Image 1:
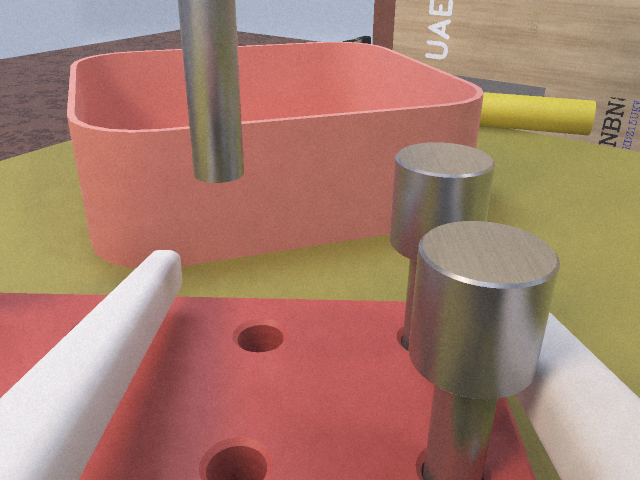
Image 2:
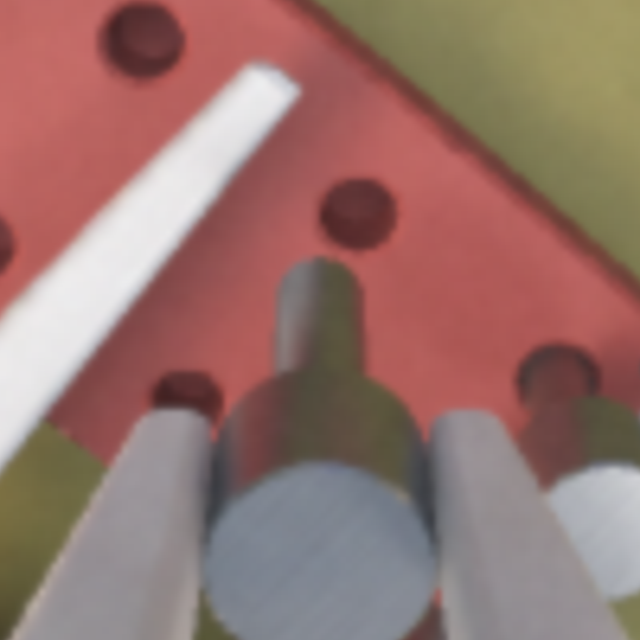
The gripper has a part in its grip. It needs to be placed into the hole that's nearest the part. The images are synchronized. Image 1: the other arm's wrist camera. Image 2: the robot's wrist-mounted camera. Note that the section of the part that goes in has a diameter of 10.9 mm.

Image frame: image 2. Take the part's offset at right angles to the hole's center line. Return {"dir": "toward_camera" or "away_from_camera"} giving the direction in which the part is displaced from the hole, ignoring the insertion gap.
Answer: {"dir": "toward_camera"}

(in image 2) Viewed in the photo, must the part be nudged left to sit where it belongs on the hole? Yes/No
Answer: No

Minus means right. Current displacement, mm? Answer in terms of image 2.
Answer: 5.8 mm
